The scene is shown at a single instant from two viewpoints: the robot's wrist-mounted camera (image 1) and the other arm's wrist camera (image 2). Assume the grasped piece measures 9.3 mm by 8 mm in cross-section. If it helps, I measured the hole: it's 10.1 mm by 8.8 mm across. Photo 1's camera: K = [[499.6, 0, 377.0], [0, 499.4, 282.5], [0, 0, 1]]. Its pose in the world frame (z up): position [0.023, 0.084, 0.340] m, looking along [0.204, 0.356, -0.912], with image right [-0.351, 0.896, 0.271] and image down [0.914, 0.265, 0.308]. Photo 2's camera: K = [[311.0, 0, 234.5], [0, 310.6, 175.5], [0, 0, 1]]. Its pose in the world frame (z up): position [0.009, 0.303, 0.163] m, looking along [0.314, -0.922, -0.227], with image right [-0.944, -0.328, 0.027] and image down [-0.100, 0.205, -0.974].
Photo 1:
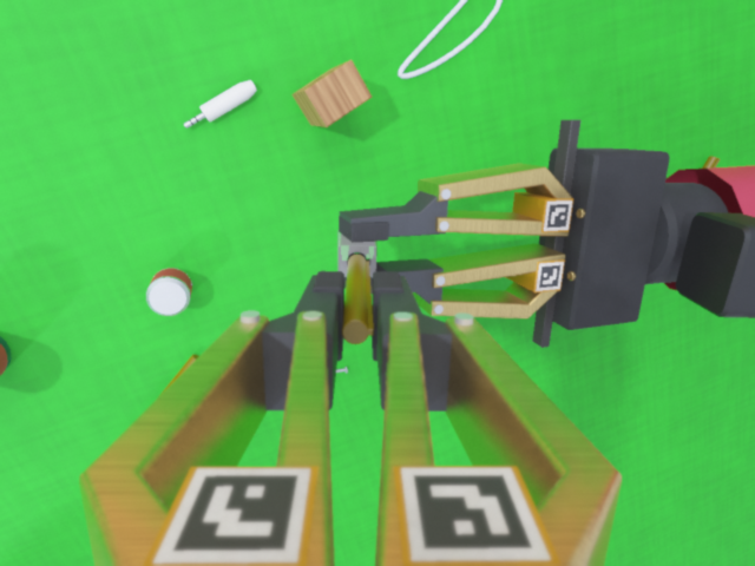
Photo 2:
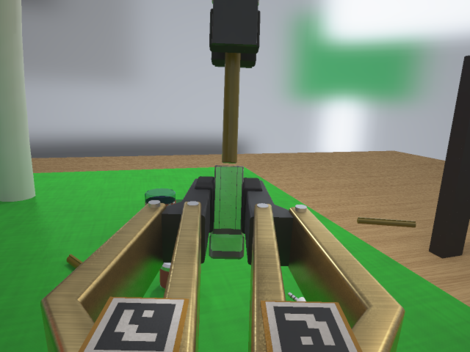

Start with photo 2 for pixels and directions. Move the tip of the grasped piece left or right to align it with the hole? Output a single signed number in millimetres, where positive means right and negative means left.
0.0
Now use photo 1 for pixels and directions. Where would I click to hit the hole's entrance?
(357, 261)
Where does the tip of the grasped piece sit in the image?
(357, 263)
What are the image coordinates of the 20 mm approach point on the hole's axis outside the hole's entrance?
(356, 274)
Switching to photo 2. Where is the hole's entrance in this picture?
(229, 166)
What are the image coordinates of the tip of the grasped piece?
(229, 163)
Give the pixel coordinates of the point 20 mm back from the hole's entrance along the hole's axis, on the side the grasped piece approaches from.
(230, 128)
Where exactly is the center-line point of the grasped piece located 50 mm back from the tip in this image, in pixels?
(232, 67)
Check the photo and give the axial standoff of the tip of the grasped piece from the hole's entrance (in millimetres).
1.7 mm
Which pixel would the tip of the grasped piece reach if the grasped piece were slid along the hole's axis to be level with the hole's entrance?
(229, 166)
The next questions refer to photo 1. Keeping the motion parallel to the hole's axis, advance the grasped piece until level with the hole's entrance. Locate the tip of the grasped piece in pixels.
(357, 261)
